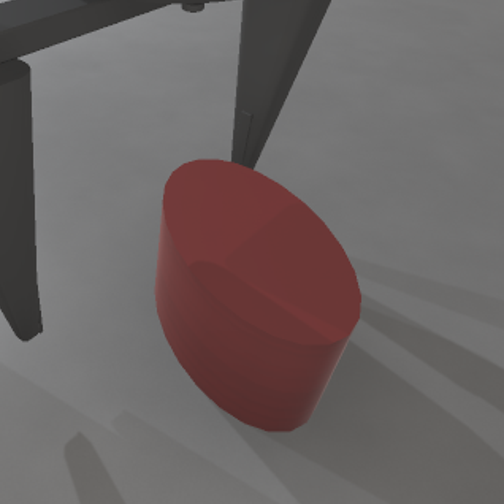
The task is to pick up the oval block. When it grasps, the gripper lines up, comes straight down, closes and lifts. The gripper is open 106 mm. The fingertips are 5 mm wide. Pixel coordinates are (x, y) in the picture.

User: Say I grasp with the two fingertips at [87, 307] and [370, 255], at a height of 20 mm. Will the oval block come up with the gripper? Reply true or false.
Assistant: true
